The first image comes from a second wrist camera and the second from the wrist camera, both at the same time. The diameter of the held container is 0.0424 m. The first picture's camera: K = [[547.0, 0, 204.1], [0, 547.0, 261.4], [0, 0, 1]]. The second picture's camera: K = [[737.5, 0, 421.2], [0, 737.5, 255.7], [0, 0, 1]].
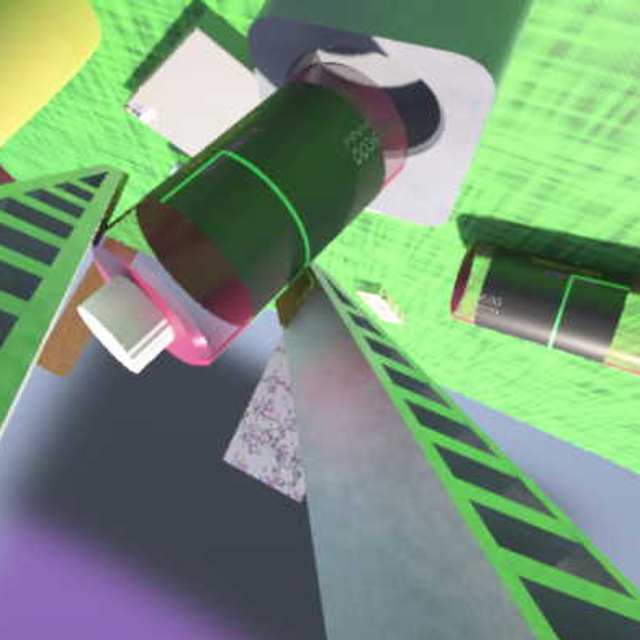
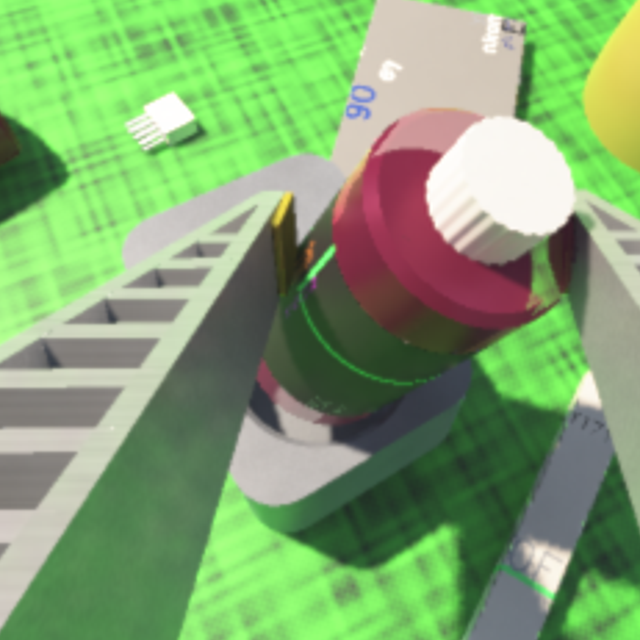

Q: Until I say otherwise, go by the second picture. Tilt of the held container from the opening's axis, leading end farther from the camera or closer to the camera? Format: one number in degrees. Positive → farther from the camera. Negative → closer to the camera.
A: 6
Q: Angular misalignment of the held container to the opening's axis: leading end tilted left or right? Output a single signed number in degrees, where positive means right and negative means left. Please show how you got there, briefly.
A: Leading end at (325, 346)
50 mm back along its center line: (402, 277)
If it were straight, that would be at (321, 253)
The difference has a component of 80.3 px right
At about 4.85 px/mm, that's 80.3 / 4.85 = 16.6 mm
Its rear end leans asin(16.6 / 50) = 19° that way, so its leading end points left
So: -19
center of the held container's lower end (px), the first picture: (348, 124)
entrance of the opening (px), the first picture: (359, 108)
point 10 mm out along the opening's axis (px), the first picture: (347, 135)
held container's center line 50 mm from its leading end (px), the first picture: (235, 225)
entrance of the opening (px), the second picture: (322, 355)
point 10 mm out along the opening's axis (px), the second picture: (321, 341)
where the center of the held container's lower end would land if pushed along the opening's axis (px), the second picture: (326, 355)
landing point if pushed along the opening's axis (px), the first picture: (356, 106)
